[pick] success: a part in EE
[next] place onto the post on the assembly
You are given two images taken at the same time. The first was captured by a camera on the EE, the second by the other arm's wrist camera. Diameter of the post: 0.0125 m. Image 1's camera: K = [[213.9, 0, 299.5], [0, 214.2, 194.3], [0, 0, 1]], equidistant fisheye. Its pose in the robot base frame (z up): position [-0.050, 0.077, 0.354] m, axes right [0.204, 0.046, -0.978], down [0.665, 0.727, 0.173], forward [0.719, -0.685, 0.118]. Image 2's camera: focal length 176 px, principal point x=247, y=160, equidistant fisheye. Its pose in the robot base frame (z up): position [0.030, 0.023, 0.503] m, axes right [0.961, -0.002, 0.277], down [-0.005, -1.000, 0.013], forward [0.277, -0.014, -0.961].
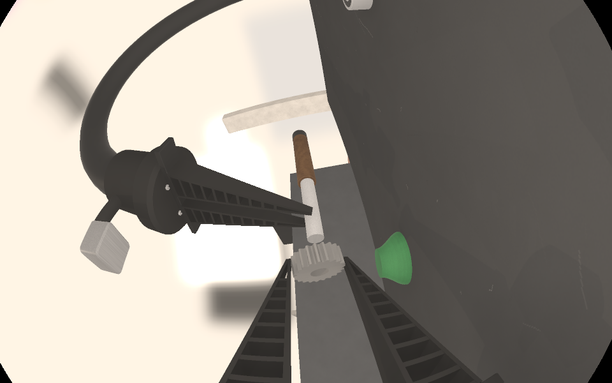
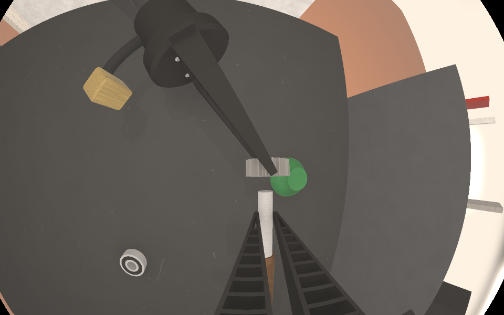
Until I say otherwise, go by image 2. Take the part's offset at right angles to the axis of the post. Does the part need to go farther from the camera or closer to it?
Farther from the camera, by 1.3 mm.

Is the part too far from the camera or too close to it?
Too close to the camera, by 1.3 mm.

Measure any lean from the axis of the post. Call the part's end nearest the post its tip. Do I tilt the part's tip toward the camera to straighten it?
No.

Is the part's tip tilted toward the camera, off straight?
Yes.
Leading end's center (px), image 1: x=315, y=255
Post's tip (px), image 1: x=315, y=238
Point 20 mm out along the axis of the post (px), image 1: x=319, y=262
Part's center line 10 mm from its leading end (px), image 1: x=318, y=268
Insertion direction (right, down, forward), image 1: [-0.08, -0.71, 0.70]
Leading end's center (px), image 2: x=267, y=176
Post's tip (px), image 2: x=265, y=191
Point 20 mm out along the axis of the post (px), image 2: x=264, y=167
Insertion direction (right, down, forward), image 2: [0.02, 1.00, -0.02]
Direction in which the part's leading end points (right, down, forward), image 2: [0.01, 0.99, -0.12]
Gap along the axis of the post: 12.9 mm
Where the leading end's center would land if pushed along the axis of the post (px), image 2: x=267, y=191
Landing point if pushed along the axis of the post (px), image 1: x=313, y=240

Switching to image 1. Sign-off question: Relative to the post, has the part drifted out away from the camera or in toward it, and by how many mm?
Out away from the camera, 1.8 mm

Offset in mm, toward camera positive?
-1.8 mm

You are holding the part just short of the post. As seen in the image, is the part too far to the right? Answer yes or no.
No

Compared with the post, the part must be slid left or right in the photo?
Right
